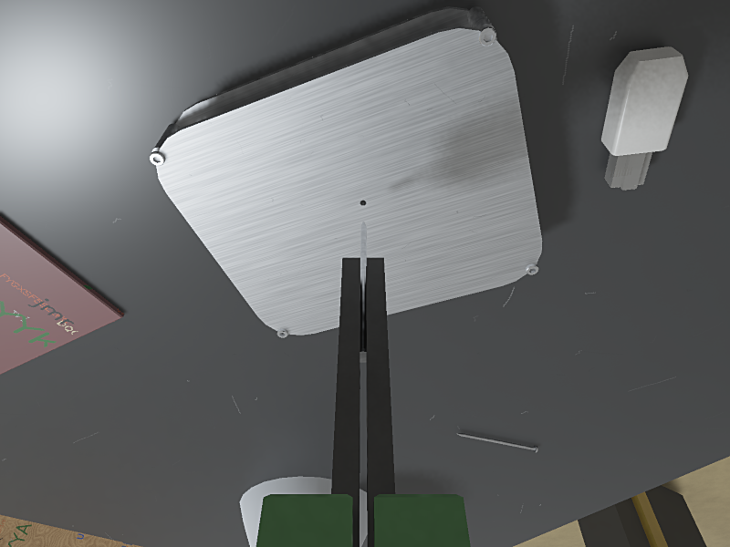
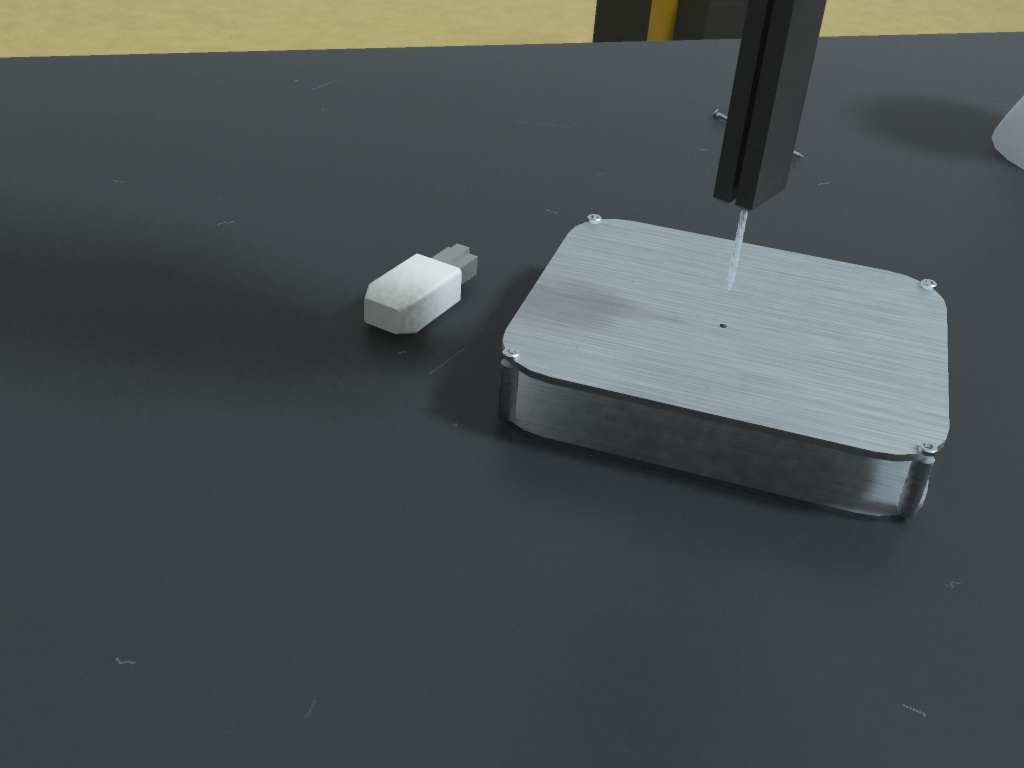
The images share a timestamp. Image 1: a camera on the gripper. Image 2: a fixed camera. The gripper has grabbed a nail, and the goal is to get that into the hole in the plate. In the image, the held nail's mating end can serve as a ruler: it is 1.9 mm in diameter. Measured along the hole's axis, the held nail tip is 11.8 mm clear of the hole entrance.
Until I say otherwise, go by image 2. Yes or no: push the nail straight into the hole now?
Yes. It's lined up and straight, so guide it straight in.
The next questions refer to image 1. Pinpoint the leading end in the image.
[363, 221]
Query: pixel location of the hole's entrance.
[363, 203]
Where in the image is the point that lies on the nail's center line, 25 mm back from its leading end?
[363, 271]
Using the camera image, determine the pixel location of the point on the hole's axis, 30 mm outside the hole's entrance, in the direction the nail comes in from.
[363, 258]
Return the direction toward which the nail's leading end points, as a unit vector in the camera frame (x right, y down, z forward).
[0.00, -0.67, 0.74]
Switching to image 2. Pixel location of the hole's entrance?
[723, 325]
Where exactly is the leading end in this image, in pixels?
[728, 290]
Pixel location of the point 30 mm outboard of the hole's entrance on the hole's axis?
[742, 230]
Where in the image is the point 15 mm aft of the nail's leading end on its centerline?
[738, 241]
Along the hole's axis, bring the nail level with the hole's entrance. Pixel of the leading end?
[721, 326]
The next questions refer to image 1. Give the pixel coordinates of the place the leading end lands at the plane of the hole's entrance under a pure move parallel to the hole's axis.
[363, 201]
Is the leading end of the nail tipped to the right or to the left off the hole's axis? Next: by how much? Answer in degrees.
0.2° right
